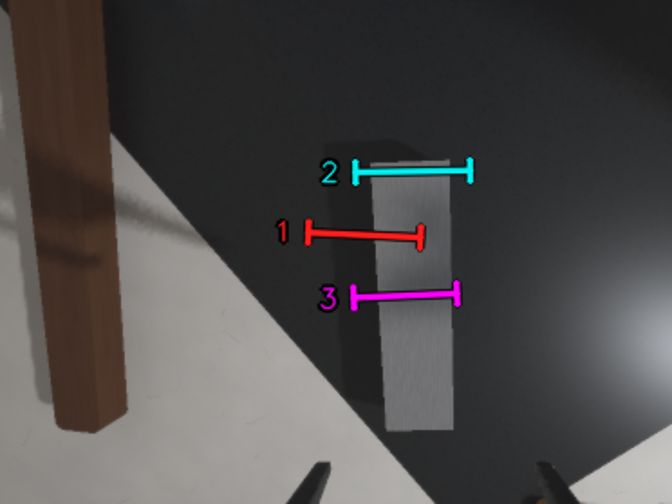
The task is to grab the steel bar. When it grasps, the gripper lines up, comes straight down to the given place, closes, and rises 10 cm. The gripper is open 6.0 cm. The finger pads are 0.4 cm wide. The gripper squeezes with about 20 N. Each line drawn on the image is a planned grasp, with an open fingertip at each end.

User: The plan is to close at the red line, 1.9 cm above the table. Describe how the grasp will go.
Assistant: A finger hits the steel bar on the way in.
